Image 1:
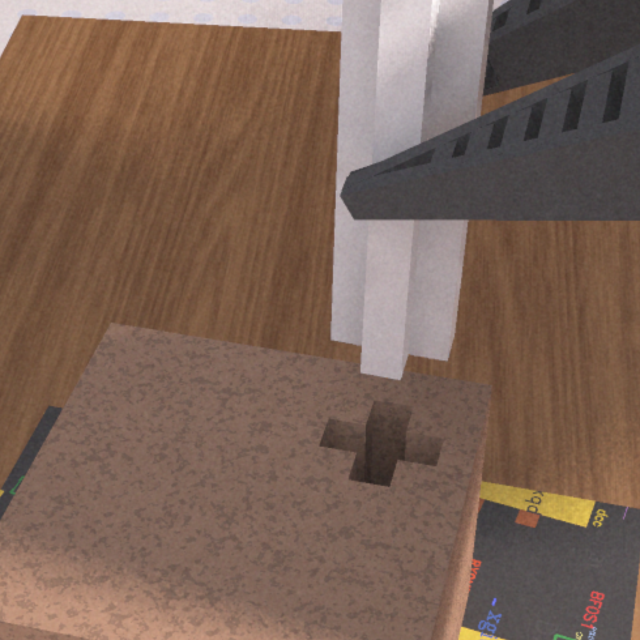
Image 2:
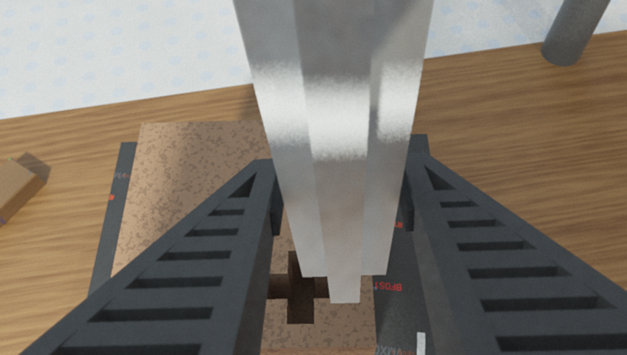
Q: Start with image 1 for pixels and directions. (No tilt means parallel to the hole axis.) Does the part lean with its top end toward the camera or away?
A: toward
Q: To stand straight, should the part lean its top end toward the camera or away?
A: away
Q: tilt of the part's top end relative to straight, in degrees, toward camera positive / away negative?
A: +1.7°
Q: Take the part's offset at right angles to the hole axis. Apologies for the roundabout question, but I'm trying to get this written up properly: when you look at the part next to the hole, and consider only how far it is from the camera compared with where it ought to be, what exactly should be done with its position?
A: Move it closer to the camera
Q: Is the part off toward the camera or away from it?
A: away
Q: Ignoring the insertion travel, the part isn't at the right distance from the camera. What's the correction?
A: Bring it closer to the camera.
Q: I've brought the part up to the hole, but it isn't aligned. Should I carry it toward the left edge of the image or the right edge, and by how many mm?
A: The left edge, 1.0 mm
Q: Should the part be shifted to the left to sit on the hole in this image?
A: Yes
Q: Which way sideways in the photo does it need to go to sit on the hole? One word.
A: left
